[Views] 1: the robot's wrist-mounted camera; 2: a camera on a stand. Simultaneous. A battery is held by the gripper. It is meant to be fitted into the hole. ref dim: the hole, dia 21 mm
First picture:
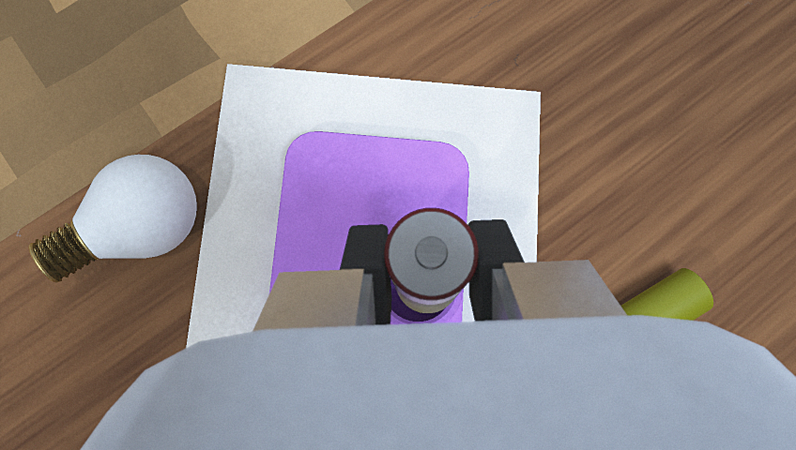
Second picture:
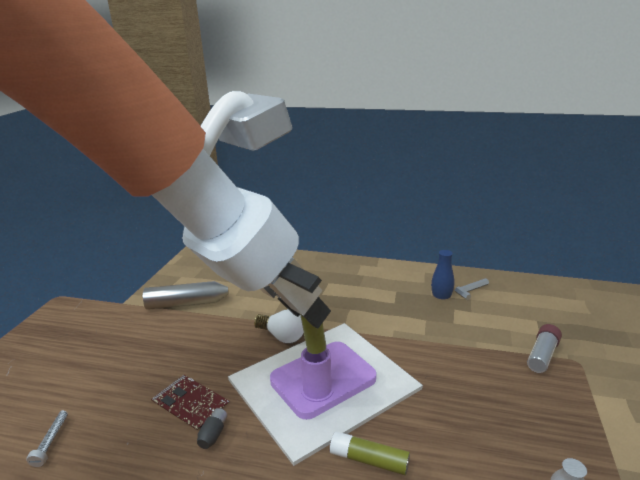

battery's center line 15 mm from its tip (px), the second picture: (314, 334)
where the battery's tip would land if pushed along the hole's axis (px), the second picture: (317, 355)
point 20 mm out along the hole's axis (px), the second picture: (314, 336)
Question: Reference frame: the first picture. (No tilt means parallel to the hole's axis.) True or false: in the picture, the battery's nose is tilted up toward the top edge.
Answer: True
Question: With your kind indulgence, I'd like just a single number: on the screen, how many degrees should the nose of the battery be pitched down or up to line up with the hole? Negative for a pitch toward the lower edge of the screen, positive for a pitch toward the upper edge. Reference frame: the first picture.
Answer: -4°
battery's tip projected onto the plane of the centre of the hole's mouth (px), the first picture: (424, 286)
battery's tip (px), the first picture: (427, 281)
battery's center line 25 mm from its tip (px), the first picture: (428, 273)
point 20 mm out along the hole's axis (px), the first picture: (423, 274)
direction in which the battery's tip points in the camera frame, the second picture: [0.14, 0.89, 0.43]
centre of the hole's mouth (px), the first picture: (418, 286)
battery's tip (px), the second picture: (316, 347)
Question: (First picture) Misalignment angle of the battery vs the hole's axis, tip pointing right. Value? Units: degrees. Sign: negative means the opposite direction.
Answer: 5
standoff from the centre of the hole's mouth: 8.7 mm
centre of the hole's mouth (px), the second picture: (315, 354)
